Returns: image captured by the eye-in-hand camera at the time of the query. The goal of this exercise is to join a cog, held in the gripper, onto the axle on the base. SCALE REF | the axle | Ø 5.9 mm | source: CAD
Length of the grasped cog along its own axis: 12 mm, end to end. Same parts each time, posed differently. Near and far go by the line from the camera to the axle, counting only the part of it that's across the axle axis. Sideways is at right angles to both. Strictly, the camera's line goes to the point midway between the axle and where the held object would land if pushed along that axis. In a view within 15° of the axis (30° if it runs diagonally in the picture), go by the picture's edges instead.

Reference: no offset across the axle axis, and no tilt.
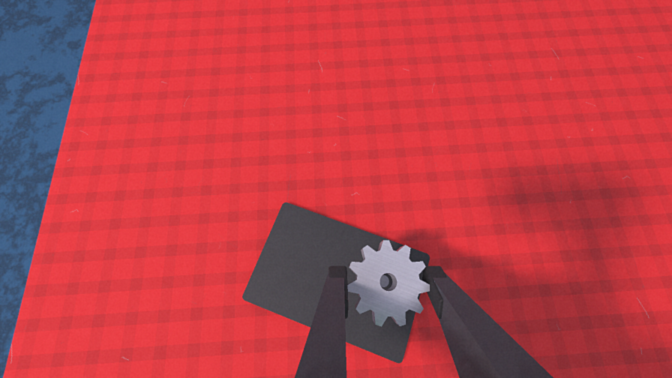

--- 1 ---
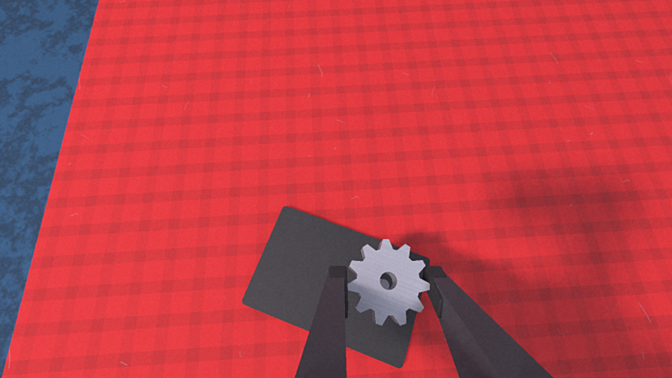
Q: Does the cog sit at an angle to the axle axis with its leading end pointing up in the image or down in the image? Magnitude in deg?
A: 2.2° down
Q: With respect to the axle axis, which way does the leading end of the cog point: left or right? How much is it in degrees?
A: 0.4° left
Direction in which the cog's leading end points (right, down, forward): [-0.01, 0.35, 0.94]

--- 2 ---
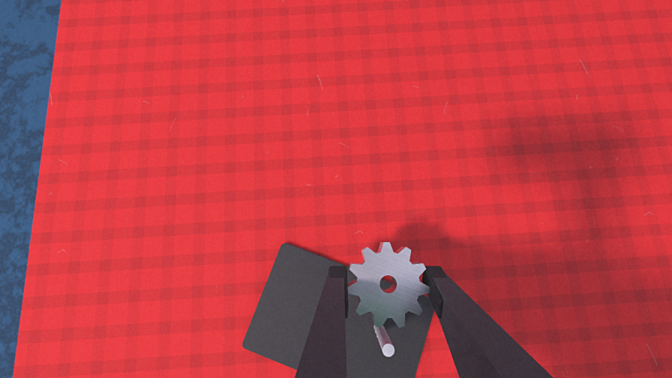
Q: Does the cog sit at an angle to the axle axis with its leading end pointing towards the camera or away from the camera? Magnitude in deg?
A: 1.6° away
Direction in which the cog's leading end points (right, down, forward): [0.00, 0.21, 0.98]
